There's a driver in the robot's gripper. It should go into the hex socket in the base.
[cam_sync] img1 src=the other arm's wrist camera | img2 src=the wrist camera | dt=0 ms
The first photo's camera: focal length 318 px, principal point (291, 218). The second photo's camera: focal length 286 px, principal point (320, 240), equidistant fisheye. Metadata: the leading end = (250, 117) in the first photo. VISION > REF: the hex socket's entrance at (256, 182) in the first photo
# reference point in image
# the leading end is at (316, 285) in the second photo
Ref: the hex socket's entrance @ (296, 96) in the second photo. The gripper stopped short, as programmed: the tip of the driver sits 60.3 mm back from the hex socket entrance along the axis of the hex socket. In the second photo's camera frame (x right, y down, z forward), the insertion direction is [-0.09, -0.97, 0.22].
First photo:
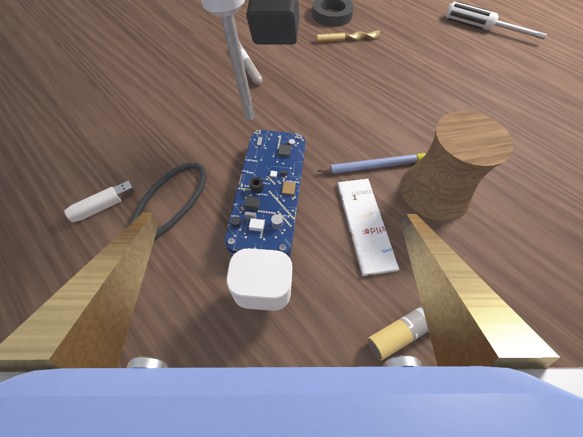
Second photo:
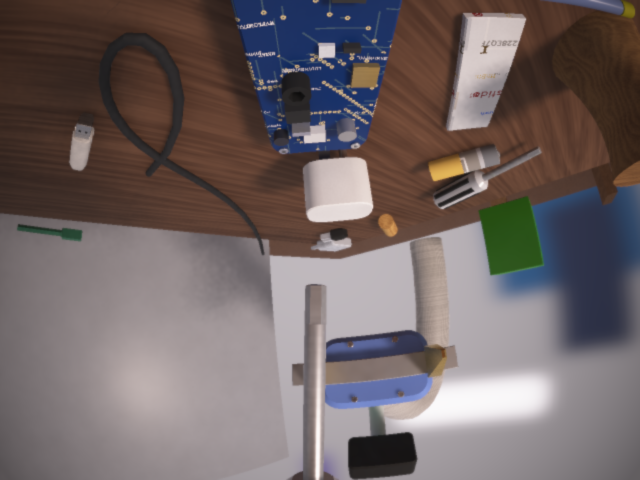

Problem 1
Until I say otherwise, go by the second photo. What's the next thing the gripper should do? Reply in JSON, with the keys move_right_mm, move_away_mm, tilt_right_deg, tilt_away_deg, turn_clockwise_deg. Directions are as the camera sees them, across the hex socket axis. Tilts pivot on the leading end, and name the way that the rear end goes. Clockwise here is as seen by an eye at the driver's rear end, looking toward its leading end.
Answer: {"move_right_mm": -1.5, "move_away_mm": -0.1, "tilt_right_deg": 6, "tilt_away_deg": 3, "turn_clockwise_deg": -1}
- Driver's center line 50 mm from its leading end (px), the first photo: (228, 21)
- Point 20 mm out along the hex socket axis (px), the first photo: (253, 164)
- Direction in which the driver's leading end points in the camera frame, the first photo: [0.08, 0.56, 0.83]
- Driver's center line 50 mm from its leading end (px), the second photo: (313, 466)
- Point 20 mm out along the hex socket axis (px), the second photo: (299, 146)
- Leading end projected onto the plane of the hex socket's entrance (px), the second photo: (301, 96)
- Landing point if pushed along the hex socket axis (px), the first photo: (258, 182)
